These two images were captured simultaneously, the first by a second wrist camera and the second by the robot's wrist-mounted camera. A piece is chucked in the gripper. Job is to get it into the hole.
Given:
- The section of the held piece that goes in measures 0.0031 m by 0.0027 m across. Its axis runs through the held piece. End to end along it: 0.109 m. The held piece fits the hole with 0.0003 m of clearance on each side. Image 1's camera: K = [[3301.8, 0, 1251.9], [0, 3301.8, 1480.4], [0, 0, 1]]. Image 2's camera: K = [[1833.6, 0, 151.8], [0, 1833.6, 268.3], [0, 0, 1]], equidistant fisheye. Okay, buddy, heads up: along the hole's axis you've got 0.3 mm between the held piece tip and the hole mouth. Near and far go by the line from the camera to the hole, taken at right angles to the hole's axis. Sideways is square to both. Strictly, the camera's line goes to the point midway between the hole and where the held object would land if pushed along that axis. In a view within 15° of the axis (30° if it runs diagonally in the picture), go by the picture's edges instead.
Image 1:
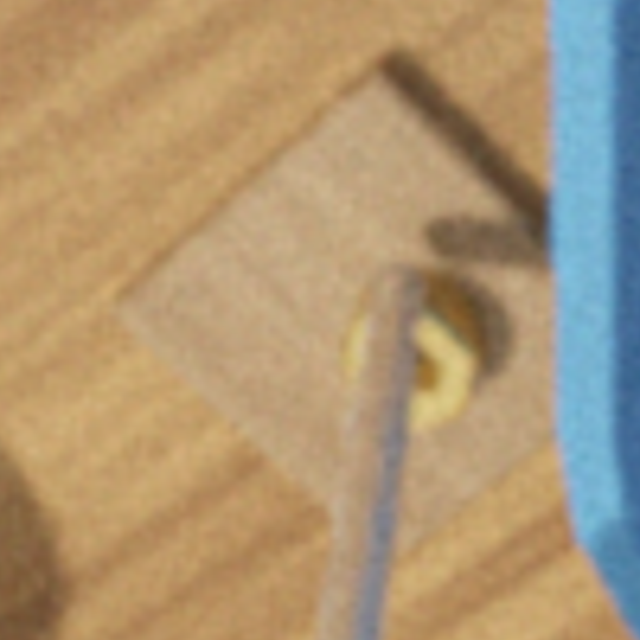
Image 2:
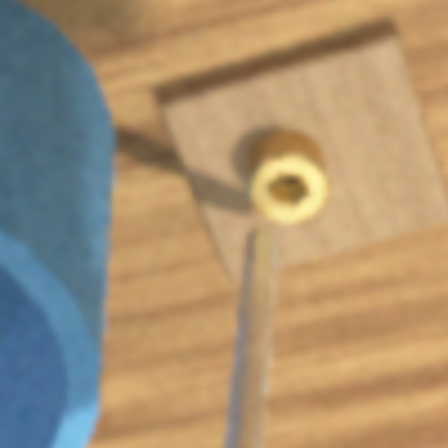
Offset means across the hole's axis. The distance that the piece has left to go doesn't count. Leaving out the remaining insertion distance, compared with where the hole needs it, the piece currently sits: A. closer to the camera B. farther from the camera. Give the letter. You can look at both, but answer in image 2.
B

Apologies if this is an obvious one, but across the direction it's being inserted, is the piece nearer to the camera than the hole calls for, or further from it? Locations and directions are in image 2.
further

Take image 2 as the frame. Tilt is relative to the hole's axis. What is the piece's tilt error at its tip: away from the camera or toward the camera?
The tip is off by 4° away from the camera.

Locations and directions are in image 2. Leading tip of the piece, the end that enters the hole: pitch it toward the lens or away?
Toward the lens

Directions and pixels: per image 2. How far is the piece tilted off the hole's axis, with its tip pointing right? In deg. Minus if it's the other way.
+4

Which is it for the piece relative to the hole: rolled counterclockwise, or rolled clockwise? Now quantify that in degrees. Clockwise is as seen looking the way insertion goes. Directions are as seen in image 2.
Unclear from this view: probably between 23° clockwise and 7° counterclockwise. I'd look again from closer, or from another side.
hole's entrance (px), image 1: (408, 370)
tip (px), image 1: (398, 282)
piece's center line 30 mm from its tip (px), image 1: (356, 603)
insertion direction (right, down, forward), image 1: [0.00, -0.75, 0.66]
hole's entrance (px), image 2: (288, 190)
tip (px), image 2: (262, 237)
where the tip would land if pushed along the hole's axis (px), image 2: (262, 236)
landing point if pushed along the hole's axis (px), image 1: (399, 280)
